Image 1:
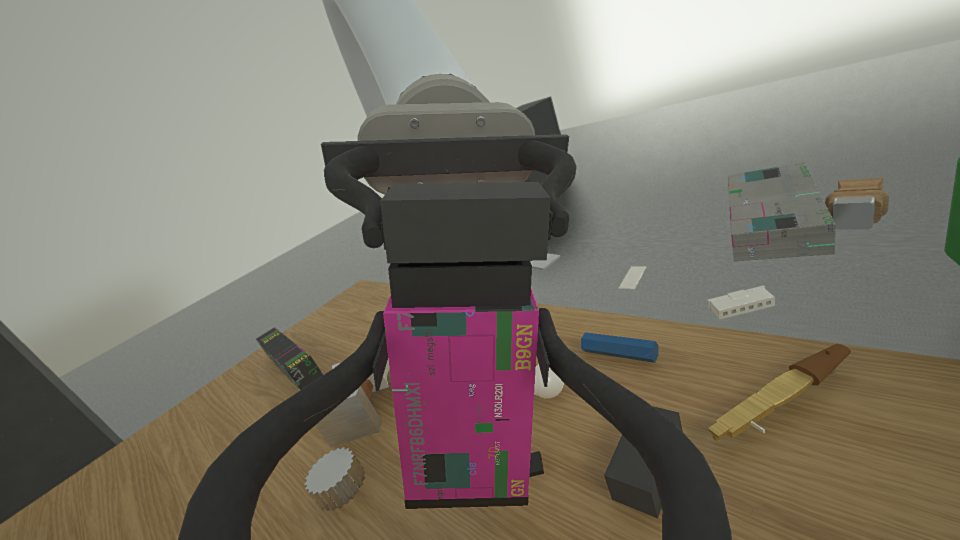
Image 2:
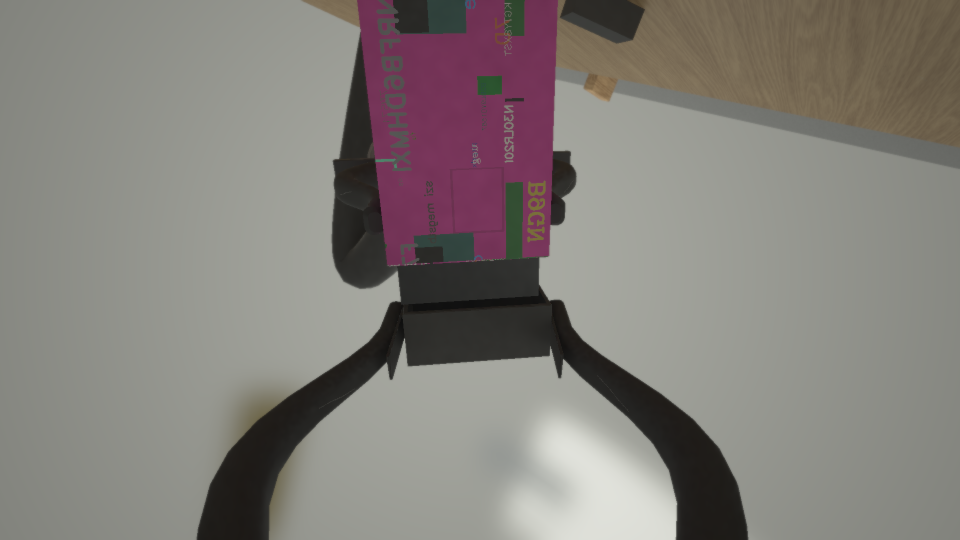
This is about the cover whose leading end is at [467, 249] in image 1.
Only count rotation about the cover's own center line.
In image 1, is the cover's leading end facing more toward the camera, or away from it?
Away

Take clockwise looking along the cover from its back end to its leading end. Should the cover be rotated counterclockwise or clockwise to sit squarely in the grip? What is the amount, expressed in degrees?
Counterclockwise, 6°

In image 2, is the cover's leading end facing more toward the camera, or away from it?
Toward
